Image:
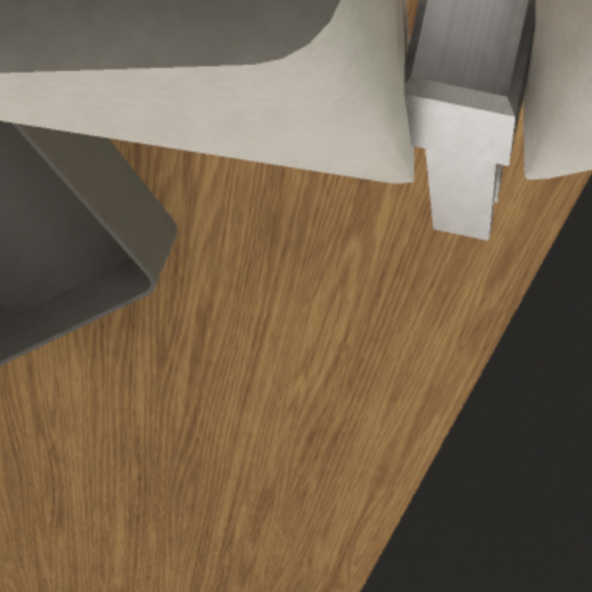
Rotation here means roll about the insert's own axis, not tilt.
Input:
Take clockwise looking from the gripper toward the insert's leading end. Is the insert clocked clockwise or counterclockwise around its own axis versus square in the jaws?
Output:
clockwise
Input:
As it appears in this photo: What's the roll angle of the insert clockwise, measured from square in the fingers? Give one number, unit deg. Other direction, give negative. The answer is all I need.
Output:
13.5
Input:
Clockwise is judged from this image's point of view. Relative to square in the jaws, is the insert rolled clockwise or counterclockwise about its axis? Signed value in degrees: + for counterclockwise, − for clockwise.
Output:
-13.5
